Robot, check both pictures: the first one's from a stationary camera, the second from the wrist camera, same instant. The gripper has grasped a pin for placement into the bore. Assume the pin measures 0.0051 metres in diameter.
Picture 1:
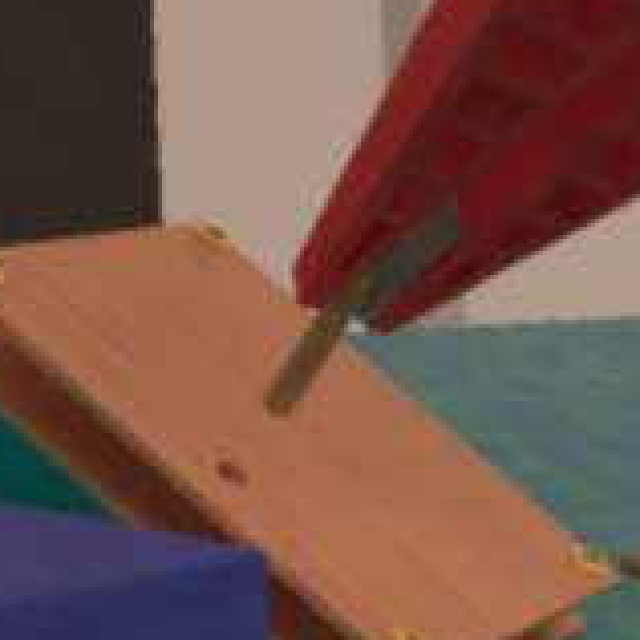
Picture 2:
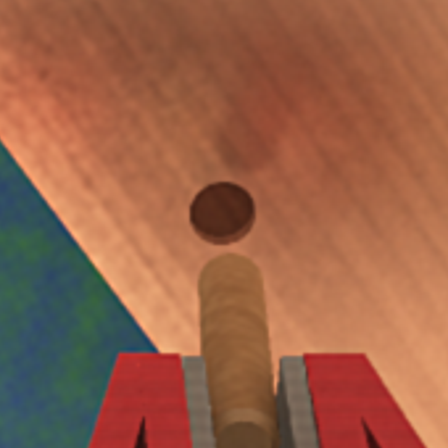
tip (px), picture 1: (274, 409)
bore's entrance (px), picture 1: (232, 473)
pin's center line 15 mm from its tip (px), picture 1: (321, 338)
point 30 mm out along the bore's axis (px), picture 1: (328, 327)
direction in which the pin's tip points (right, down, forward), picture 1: [-0.57, 0.73, 0.37]
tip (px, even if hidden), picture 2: (230, 280)
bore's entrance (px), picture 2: (222, 213)
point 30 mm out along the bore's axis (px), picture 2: (255, 345)
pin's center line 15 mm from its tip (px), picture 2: (236, 363)
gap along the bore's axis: 14 mm
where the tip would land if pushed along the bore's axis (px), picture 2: (216, 223)
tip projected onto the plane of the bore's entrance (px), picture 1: (231, 475)
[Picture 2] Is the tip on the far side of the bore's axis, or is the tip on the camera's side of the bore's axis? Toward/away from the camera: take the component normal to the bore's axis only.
far side
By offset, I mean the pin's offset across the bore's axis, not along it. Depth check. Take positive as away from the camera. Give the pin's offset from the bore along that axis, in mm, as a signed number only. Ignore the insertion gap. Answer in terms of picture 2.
+1
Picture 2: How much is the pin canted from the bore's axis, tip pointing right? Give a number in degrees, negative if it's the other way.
4
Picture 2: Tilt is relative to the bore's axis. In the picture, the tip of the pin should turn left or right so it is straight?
left
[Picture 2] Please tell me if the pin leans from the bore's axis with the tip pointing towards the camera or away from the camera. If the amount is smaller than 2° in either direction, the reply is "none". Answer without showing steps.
towards
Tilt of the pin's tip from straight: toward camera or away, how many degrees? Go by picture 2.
Toward, 3°
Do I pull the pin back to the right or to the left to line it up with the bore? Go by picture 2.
right
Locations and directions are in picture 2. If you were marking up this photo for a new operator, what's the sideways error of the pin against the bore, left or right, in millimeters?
Left, 1 mm
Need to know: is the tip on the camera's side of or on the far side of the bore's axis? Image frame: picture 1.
camera's side
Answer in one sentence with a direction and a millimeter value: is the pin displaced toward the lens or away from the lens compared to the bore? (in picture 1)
It is displaced 1 mm toward the lens.
